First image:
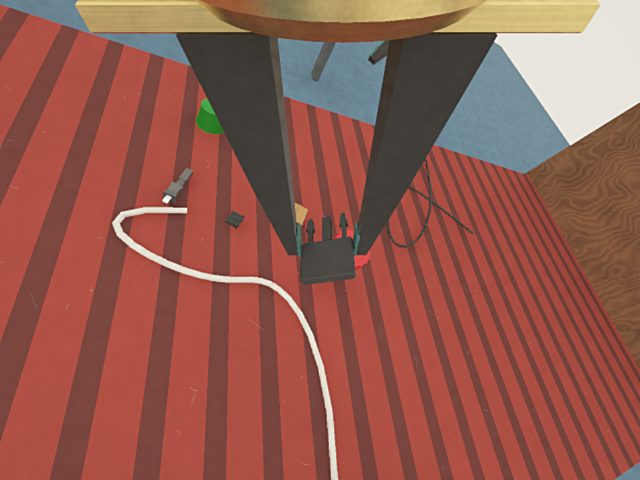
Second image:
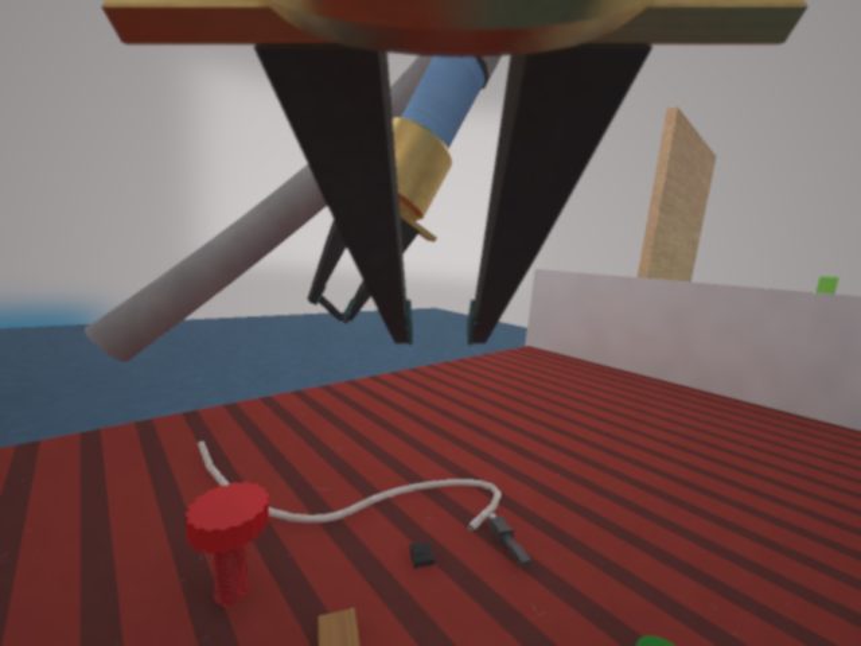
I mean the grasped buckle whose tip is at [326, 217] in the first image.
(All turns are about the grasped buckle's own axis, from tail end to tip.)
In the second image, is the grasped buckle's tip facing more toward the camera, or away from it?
toward
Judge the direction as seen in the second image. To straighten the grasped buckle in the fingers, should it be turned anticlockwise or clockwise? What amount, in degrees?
anticlockwise, 17.2°
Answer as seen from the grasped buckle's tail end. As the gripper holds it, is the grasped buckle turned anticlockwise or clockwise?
anticlockwise
